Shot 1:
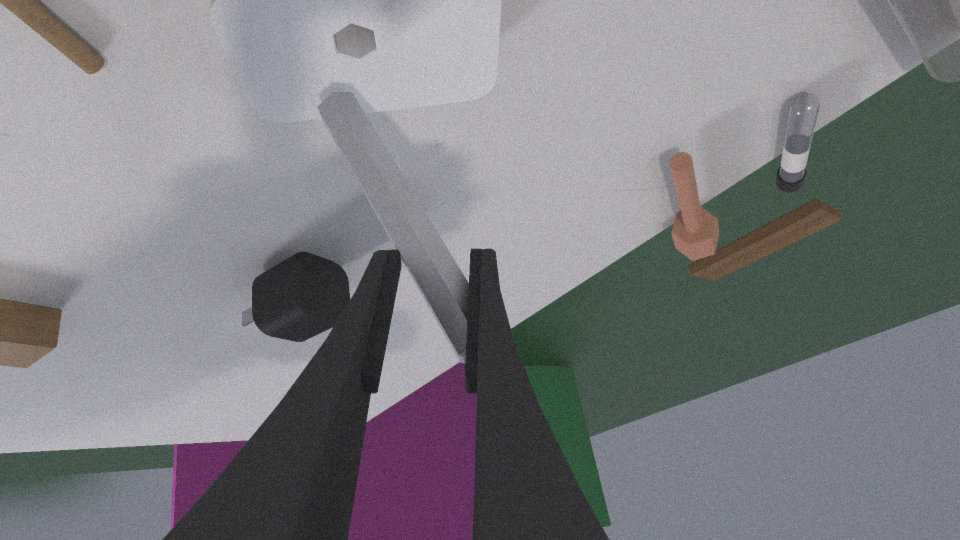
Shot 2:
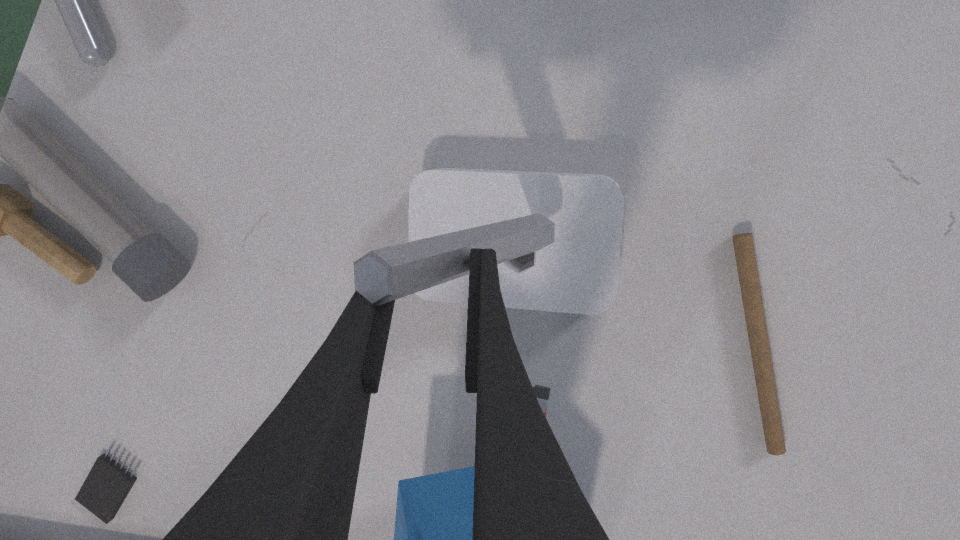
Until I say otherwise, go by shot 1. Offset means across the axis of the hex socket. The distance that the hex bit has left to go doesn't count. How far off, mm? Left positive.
5.6 mm

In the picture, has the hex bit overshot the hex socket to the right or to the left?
It has overshot to the left.

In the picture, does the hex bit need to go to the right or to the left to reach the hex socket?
It needs to go to the right.

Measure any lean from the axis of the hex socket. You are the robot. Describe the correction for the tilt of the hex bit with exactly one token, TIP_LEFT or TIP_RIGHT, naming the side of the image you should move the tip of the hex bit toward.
TIP_RIGHT

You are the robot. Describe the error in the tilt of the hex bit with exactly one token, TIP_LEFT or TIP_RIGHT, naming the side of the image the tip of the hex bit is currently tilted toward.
TIP_LEFT

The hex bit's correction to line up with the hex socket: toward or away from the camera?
Toward

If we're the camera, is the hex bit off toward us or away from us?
away from us

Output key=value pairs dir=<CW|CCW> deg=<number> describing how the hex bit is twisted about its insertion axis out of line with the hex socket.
dir=CCW deg=3

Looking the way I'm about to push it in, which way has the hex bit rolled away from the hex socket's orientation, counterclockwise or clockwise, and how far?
Counterclockwise, 3°.
